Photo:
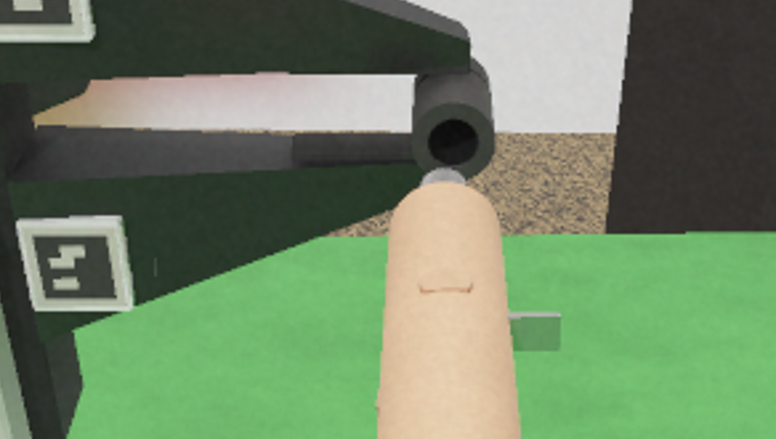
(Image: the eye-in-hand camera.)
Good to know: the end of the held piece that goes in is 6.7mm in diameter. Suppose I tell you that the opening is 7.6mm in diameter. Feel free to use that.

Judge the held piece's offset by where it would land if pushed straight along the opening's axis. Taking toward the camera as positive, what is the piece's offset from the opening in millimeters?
3.9 mm
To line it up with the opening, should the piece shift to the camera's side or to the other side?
the other side
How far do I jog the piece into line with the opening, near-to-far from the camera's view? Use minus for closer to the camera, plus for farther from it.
+3.9 mm
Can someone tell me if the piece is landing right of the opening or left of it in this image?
It's landing left of it.
